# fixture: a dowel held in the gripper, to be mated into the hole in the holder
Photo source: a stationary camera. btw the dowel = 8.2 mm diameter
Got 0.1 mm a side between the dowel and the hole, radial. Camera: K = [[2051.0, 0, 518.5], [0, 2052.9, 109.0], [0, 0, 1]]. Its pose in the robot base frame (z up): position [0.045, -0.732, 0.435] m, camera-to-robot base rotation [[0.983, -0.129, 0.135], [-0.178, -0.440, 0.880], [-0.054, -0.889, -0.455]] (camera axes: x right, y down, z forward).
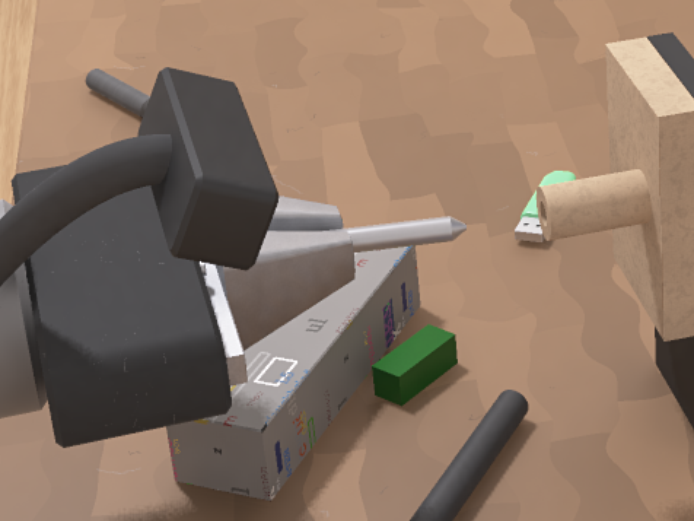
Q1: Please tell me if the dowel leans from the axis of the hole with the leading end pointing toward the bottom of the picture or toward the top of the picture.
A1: Down
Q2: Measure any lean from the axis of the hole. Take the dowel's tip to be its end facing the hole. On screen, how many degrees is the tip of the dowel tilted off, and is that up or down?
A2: 3°, down
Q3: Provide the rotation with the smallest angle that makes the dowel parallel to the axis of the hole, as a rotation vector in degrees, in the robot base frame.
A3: [0, 1, 8]
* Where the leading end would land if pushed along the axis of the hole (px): (548, 212)
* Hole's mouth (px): (543, 213)
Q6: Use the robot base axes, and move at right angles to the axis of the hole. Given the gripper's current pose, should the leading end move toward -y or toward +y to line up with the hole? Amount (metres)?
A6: 0.0068 m +y
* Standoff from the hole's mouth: 0.0276 m
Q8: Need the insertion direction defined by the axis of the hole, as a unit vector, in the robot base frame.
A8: [1.00, 0.08, 0.00]
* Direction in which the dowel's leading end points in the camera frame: [0.99, -0.11, 0.06]
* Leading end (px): (466, 226)
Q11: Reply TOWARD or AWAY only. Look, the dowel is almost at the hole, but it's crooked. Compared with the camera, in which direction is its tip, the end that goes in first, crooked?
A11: TOWARD
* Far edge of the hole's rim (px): (540, 214)
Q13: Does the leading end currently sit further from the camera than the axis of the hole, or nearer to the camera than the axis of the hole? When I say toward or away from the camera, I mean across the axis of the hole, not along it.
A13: Nearer
